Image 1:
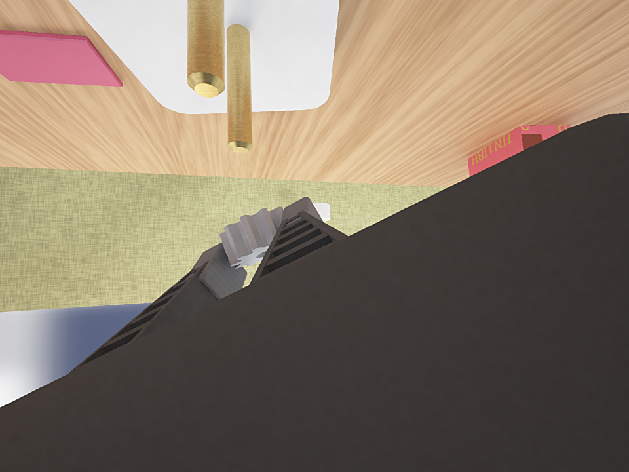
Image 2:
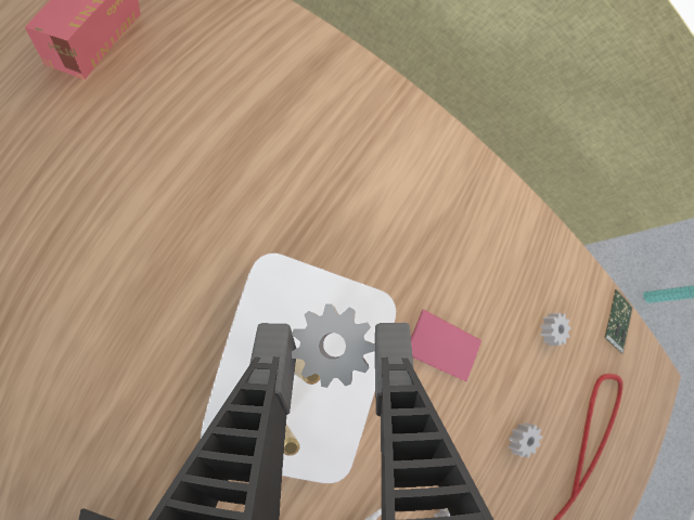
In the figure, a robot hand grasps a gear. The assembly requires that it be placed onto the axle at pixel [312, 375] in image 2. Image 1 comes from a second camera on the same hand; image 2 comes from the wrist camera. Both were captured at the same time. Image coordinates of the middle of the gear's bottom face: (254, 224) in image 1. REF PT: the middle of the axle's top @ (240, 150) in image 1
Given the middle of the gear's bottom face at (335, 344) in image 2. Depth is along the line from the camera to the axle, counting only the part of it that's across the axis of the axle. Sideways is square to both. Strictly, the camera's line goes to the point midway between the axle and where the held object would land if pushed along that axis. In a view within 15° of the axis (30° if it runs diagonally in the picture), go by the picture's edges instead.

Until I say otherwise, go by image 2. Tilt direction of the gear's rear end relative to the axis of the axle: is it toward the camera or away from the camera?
toward

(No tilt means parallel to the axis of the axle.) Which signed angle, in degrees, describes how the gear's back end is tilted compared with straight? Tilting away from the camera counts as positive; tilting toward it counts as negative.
-21°

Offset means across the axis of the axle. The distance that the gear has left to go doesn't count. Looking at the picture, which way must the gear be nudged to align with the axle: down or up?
Down

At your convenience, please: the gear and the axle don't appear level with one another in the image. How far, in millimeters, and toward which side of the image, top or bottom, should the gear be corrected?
Toward the bottom, 13.2 mm
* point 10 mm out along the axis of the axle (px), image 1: (241, 180)
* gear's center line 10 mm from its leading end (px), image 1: (264, 249)
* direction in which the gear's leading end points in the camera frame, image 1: [-0.40, -0.90, 0.18]
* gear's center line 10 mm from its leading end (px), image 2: (332, 345)
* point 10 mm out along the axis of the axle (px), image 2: (319, 379)
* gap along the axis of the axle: 21.7 mm
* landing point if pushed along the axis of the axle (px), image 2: (319, 341)
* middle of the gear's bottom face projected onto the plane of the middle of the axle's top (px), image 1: (253, 166)

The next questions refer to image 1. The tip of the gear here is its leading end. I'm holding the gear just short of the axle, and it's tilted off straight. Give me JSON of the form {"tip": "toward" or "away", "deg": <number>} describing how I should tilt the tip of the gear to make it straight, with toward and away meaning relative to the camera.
{"tip": "toward", "deg": 9}

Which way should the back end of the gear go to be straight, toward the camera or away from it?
Away from the camera, by 9°.

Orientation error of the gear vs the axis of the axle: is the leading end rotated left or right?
left

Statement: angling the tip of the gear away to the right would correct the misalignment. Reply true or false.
true
